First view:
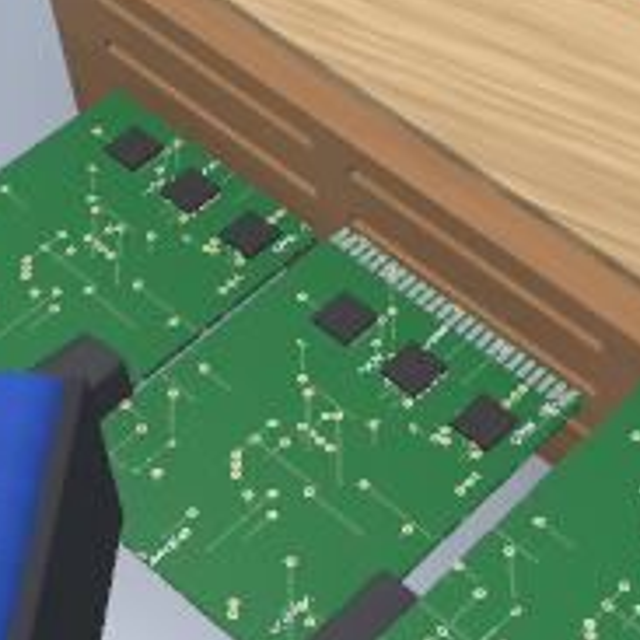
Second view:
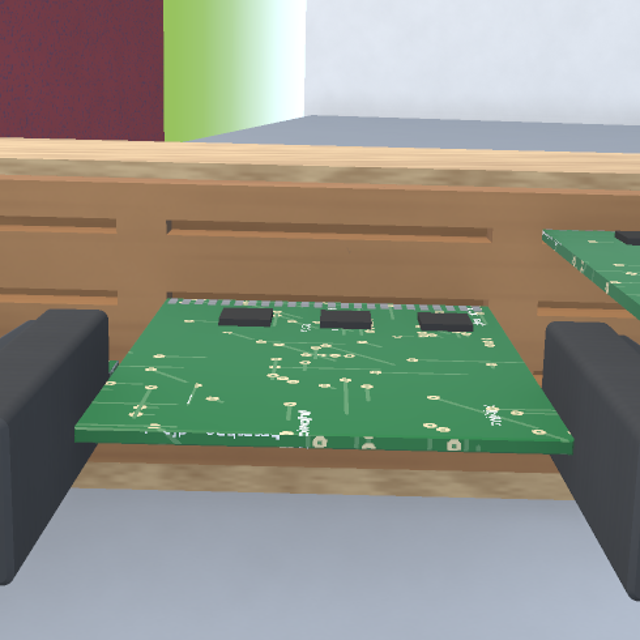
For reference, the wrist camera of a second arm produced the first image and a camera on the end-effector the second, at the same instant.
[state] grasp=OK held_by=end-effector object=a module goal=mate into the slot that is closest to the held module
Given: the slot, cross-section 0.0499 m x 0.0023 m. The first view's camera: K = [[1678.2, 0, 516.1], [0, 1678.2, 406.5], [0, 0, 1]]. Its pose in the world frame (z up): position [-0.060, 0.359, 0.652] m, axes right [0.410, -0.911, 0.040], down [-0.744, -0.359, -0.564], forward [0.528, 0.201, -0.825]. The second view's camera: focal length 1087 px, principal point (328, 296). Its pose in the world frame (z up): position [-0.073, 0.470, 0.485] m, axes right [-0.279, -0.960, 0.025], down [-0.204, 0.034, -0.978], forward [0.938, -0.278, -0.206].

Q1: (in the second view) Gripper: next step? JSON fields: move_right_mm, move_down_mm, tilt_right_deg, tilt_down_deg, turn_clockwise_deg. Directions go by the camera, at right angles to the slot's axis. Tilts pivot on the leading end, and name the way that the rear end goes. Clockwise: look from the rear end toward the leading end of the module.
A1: {"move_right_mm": 0.0, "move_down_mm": -0.3, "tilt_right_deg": 0, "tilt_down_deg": 0, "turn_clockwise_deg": 0}
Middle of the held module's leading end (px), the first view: (461, 310)
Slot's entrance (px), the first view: (469, 303)
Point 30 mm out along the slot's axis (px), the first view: (331, 424)
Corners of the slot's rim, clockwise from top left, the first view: (350, 213), (596, 388), (595, 397), (351, 223)
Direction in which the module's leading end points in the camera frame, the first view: [0.65, -0.61, 0.45]
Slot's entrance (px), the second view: (327, 303)
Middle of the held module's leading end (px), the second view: (327, 307)
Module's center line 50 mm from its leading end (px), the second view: (325, 406)
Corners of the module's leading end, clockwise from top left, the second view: (170, 298), (484, 306), (483, 316), (170, 308)
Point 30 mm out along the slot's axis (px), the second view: (326, 352)
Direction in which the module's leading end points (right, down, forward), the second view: [0.00, -0.21, 0.98]
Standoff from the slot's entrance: 1.7 mm
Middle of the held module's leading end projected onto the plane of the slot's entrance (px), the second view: (327, 304)
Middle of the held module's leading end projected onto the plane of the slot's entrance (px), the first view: (469, 304)
